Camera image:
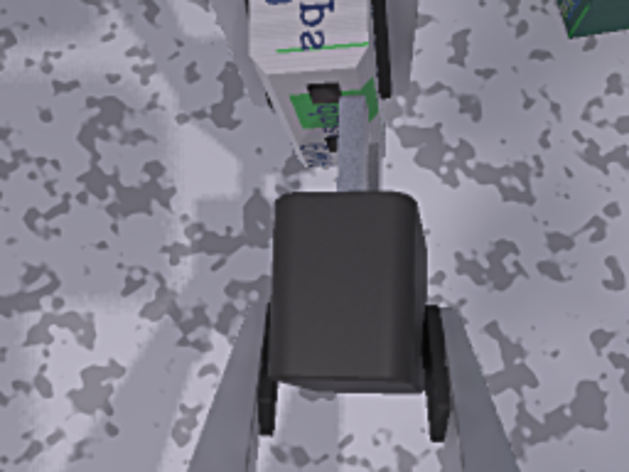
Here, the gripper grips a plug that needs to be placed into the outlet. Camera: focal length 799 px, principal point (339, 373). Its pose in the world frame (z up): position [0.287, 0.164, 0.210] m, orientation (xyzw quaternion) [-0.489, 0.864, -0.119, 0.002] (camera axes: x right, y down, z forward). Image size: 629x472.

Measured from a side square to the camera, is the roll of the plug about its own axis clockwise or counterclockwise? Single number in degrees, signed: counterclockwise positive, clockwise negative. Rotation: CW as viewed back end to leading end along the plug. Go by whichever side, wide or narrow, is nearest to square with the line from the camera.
8
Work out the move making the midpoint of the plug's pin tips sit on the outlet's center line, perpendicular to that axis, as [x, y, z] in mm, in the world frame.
[2.7, 4.3, -1.7]
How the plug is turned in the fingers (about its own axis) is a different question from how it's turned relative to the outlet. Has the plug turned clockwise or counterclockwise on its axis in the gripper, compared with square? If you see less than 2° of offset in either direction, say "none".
counterclockwise
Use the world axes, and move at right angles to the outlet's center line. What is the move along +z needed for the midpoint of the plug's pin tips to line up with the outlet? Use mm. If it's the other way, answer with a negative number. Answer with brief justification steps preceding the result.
Move right ≈ -5.3 mm, along [-0.50, -0.85, 0.14]
Move to the far side ≈ 1.0 mm, along [0.03, -0.17, -0.98]
z: -5.3 × 0.14 + 1.0 × -0.98 = -1.7 mm
Answer: -1.7
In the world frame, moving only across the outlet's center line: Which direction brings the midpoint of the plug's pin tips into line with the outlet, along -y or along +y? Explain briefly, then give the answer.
Move right ≈ -5.3 mm, along [-0.50, -0.85, 0.14]
Move to the far side ≈ 1.0 mm, along [0.03, -0.17, -0.98]
y: -5.3 × -0.85 + 1.0 × -0.17 = 4.3 mm
Answer: +y
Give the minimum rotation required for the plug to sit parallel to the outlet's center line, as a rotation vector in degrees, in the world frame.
[1, 2, 3]
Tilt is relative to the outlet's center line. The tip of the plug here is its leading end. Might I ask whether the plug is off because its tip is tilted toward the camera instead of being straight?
Yes
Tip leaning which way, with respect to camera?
Toward the camera.
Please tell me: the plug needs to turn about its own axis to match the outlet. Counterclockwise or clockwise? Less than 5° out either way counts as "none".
none
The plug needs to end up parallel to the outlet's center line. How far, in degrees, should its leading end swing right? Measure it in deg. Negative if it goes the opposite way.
-3
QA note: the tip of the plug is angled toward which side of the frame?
Right
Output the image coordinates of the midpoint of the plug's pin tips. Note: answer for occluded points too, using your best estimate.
(363, 126)
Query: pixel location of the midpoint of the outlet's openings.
(333, 120)
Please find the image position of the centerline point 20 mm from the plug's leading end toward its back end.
(360, 238)
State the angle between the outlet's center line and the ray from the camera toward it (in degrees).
67
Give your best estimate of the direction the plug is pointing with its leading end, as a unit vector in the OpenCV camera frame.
[0.03, -1.00, 0.06]
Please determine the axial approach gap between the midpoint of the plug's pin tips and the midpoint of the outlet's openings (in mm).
1.7
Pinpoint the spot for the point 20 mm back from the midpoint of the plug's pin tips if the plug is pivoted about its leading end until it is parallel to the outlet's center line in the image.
(366, 237)
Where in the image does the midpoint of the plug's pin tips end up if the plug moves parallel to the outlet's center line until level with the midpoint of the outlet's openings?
(363, 117)
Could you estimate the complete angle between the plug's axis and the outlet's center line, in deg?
4
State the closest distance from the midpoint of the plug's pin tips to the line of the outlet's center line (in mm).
5.4
